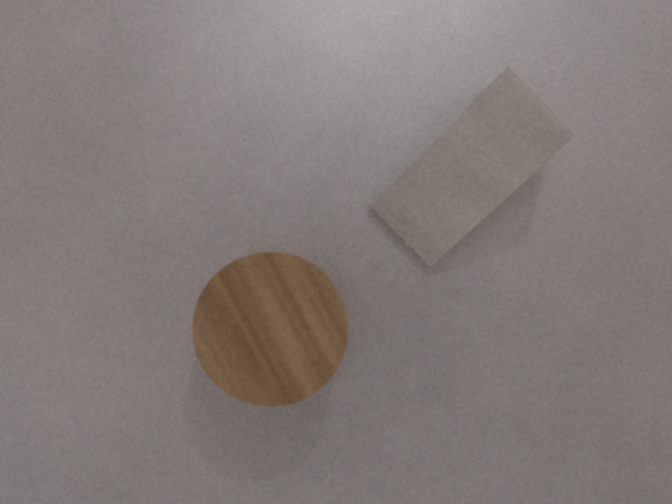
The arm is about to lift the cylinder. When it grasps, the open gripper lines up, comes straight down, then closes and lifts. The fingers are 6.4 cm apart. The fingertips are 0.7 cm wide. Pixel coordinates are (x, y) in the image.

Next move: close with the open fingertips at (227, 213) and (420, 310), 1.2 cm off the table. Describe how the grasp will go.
A finger catches its edge, and pushes it aside.
